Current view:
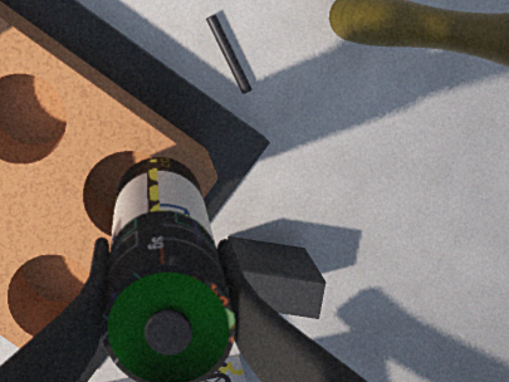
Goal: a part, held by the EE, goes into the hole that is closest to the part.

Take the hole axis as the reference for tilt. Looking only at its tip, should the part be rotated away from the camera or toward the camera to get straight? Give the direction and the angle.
Away from the camera, 2°
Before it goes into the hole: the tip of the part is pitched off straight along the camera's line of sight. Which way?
Toward the lens
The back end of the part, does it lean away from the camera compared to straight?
Yes
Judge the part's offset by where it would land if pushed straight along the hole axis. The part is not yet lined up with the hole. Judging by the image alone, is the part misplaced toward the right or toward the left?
Toward the right
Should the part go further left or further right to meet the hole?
left
